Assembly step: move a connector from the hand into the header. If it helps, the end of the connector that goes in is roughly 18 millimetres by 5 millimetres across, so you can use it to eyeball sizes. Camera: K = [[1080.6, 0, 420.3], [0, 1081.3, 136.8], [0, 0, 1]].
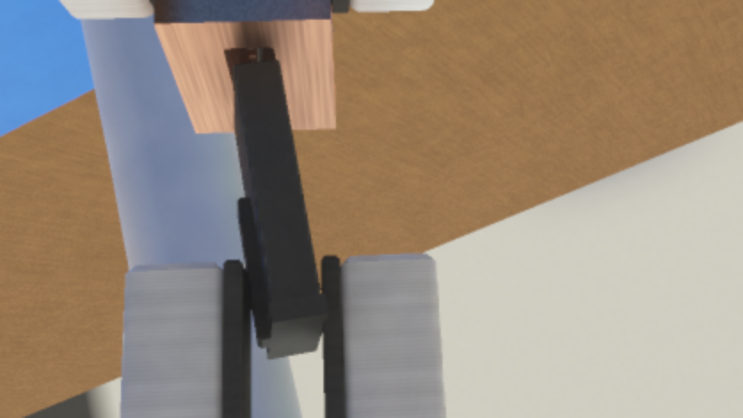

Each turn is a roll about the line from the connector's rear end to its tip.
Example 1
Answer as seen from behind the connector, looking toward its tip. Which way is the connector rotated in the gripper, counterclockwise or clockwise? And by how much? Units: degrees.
clockwise, 6°
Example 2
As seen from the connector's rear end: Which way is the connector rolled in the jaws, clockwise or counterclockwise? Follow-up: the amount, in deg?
clockwise, 6°
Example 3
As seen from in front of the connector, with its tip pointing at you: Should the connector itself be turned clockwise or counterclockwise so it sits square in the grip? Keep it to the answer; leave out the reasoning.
clockwise
